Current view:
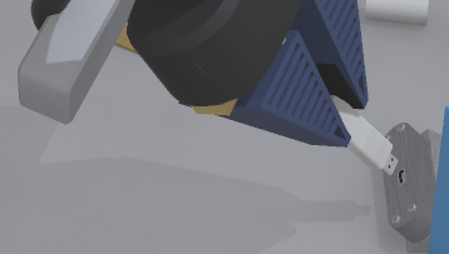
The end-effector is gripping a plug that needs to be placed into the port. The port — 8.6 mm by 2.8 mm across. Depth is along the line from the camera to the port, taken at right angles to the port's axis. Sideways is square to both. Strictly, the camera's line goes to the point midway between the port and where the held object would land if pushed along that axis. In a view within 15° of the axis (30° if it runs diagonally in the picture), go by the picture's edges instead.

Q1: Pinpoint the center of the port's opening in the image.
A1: (401, 176)
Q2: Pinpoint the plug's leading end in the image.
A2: (393, 167)
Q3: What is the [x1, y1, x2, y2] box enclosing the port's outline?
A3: [398, 169, 404, 183]
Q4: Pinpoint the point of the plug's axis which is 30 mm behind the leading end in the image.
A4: (348, 126)
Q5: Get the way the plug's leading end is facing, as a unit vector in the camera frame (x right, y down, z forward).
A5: [0.65, 0.56, 0.52]
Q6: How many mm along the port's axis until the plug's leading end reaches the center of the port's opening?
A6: 7.4 mm
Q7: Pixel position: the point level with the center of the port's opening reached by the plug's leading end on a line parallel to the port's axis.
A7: (405, 177)
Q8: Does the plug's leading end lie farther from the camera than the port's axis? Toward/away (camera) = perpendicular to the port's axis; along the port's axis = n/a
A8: No
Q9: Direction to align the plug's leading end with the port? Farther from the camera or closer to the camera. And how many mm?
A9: Farther, 2.8 mm
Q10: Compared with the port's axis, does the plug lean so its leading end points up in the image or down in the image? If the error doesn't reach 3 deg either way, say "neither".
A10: neither
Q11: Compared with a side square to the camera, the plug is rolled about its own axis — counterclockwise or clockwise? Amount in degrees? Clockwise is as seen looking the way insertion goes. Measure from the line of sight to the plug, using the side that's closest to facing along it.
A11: Unclear from this view: probably between 21 deg counterclockwise and 51 deg counterclockwise. I'd look again from closer, or from another side.
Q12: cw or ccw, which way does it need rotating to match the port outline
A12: ccw
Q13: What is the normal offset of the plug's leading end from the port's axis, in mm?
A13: 2.9 mm
